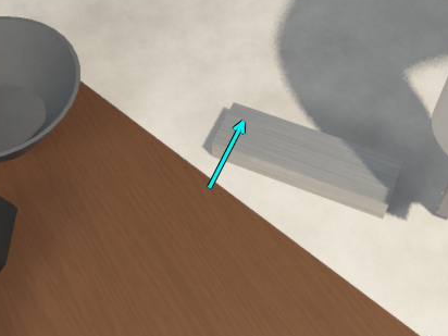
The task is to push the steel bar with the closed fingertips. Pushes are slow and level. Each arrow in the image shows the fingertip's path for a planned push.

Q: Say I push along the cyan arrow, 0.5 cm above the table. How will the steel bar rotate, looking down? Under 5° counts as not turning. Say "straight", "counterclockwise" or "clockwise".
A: clockwise
